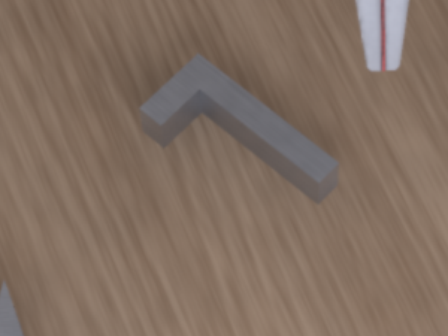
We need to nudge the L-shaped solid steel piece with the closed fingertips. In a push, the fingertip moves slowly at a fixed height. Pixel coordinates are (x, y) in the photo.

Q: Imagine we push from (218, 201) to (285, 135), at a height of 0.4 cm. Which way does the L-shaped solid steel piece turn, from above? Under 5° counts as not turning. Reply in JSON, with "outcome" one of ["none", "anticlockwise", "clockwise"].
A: {"outcome": "anticlockwise"}
